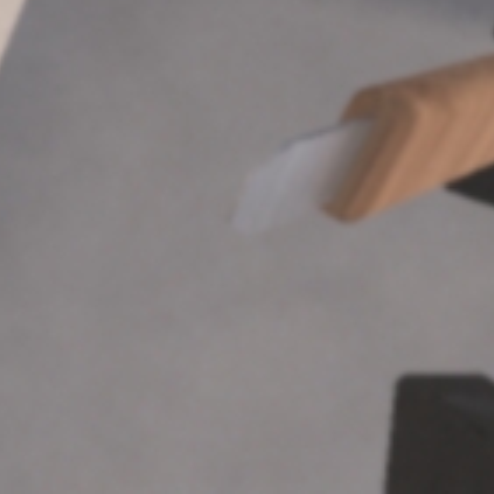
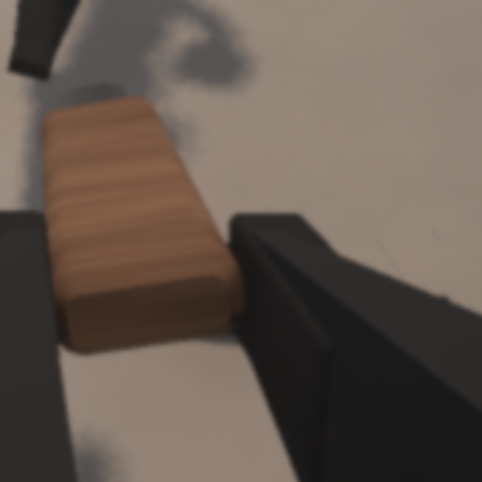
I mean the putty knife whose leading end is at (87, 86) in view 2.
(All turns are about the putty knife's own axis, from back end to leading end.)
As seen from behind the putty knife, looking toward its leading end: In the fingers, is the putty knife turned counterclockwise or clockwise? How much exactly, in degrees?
counterclockwise, 11°

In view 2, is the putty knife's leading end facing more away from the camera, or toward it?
away

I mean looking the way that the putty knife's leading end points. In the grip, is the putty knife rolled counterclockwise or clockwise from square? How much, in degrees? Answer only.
counterclockwise, 11°

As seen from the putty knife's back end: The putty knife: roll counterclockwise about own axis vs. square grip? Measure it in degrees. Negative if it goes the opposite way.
+11

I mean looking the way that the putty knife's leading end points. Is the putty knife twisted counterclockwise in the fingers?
yes
